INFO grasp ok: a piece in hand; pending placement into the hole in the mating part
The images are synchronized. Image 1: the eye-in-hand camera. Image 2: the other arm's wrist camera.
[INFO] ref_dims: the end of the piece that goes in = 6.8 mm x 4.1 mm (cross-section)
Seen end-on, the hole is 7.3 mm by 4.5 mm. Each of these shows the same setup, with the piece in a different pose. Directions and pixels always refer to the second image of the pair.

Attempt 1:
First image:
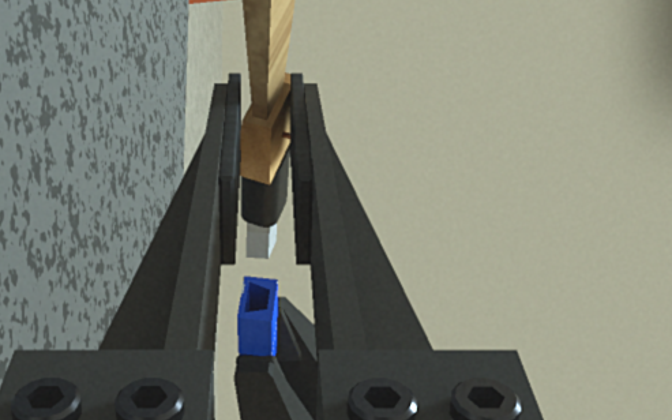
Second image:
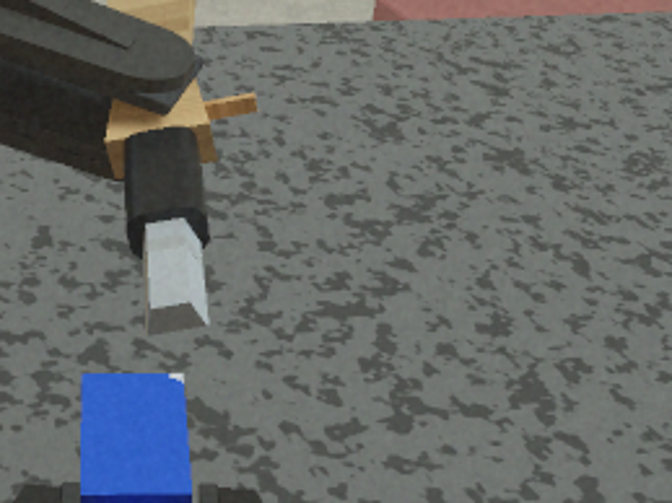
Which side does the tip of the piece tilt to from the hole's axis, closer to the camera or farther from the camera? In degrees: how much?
1° farther

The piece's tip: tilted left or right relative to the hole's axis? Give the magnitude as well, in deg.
0°

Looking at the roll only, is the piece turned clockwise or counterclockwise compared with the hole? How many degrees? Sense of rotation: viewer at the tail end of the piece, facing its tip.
13° clockwise
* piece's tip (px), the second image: [174, 318]
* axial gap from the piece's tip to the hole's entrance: 10.8 mm

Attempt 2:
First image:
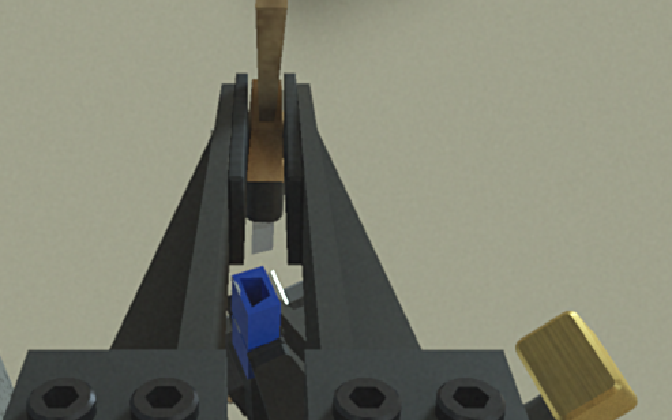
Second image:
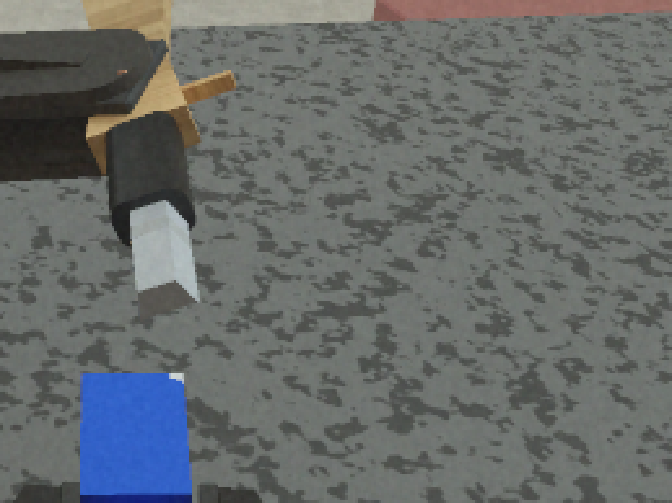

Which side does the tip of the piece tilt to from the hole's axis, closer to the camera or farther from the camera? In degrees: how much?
1° closer

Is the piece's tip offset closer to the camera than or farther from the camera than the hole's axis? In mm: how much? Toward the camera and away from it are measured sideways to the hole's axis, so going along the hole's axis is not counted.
2.3 mm closer

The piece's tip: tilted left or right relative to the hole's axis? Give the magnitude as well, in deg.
2° right

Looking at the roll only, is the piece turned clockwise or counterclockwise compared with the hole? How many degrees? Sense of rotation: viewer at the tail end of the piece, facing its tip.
21° clockwise
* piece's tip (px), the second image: [162, 298]
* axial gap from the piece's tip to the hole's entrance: 11.4 mm
